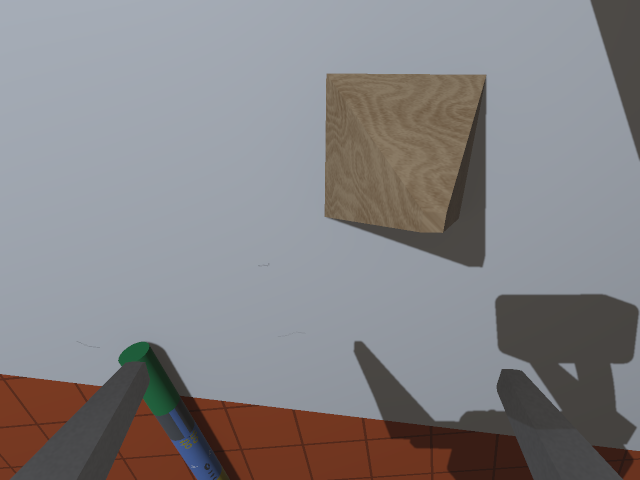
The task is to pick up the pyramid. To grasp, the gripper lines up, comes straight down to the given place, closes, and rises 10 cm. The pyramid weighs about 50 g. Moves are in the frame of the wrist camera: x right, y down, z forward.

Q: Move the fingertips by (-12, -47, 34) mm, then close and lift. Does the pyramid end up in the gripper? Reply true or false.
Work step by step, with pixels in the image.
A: Open fingertips: (154, 183) and (409, 187)
Their height above the table: 45 mm
Way in: a finger hits the pyramid at (432, 211).
Answer: false
